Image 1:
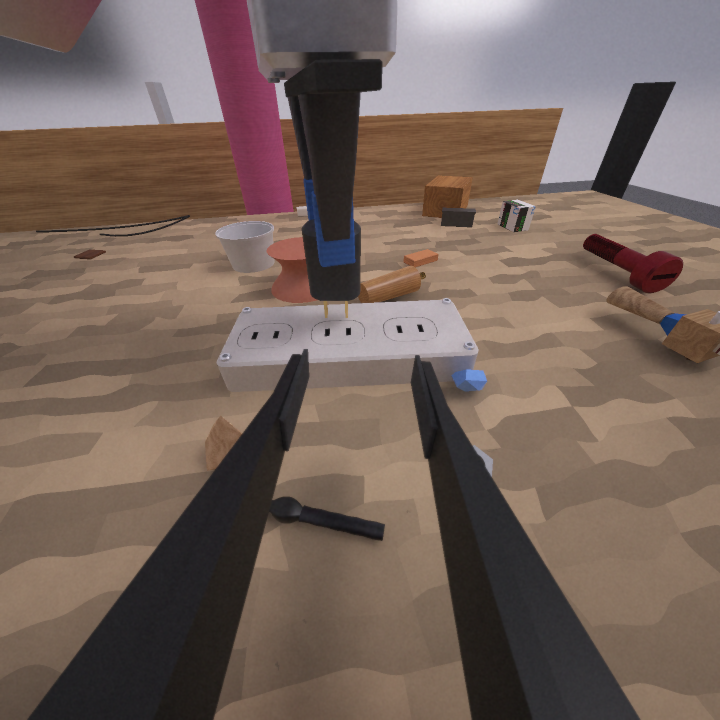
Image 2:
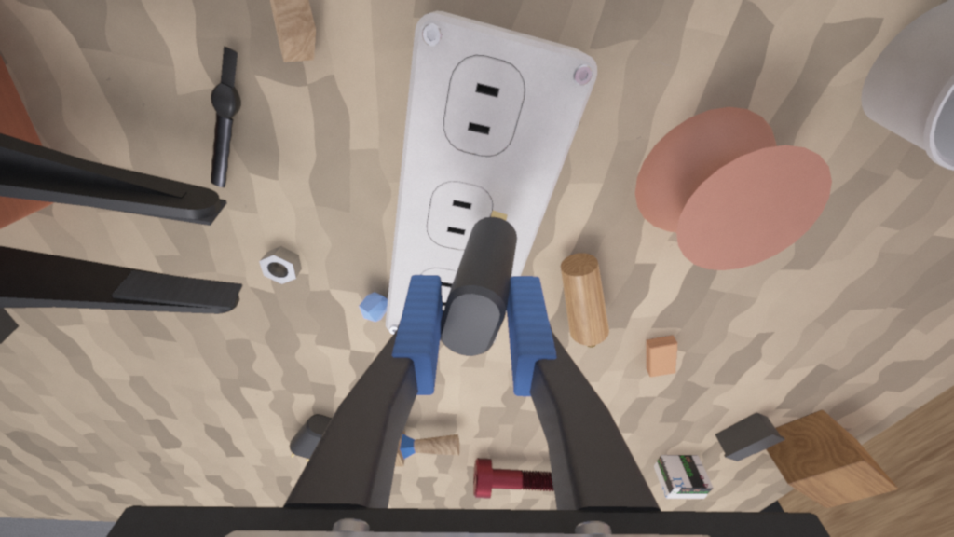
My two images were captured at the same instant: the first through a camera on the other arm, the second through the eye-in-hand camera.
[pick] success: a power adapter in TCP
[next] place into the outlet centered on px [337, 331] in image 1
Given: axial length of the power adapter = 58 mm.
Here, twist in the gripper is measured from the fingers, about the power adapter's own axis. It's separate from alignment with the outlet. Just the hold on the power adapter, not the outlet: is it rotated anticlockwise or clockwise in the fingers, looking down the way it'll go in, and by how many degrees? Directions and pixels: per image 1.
Clockwise, 14°
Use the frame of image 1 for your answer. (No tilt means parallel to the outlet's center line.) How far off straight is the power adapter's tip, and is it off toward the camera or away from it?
9°, away from the camera
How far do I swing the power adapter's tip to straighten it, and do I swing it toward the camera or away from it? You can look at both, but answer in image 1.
9°, toward the camera
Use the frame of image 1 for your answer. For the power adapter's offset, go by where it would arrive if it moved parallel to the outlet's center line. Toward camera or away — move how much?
15.4 mm toward the camera.
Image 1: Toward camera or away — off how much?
15.4 mm away from the camera.
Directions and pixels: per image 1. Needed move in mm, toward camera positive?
15.4 mm
